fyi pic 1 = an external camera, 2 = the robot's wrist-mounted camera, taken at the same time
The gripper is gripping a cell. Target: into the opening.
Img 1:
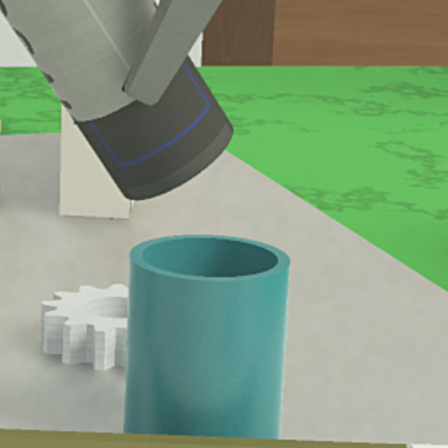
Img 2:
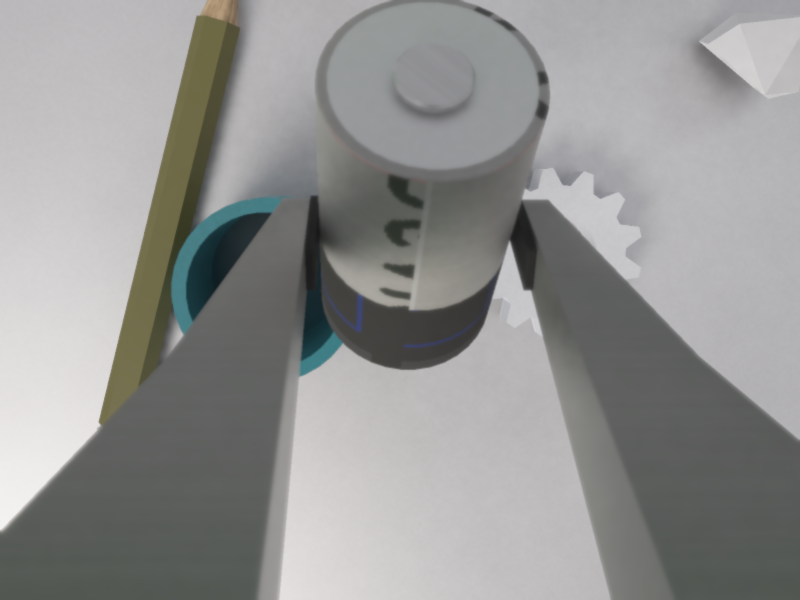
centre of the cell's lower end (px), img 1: (178, 161)
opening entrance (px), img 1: (210, 257)
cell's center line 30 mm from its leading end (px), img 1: (99, 39)
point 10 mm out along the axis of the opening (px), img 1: (212, 206)
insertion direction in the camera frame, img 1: [-0.05, 0.94, 0.34]
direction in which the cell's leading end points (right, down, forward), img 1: [0.50, 0.75, 0.44]
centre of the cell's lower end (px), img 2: (405, 293)
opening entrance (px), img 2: (265, 291)
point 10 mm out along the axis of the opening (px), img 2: (261, 298)
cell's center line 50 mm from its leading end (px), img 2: (433, 81)
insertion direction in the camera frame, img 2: [-0.07, -0.12, 0.99]
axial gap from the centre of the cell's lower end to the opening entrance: 13 mm
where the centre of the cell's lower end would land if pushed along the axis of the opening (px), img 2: (400, 285)
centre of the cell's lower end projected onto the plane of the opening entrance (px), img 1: (175, 225)
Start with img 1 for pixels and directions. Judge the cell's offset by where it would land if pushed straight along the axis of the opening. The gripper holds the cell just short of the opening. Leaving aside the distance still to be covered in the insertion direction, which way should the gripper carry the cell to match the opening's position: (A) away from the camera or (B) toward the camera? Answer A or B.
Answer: B
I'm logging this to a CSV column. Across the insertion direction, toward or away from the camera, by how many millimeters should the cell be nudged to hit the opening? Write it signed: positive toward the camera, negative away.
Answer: 21
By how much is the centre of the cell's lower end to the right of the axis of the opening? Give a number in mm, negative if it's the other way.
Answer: -7
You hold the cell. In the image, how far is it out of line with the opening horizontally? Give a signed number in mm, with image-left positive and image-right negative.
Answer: +7 mm
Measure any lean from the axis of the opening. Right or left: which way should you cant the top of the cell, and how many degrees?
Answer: Right, 33 degrees
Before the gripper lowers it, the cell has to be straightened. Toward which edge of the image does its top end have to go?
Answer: Right
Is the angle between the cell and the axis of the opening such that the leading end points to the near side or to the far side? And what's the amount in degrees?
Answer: far side, 10 degrees
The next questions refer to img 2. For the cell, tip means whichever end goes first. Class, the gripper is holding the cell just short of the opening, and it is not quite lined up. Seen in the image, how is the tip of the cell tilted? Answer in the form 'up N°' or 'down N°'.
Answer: down 34°
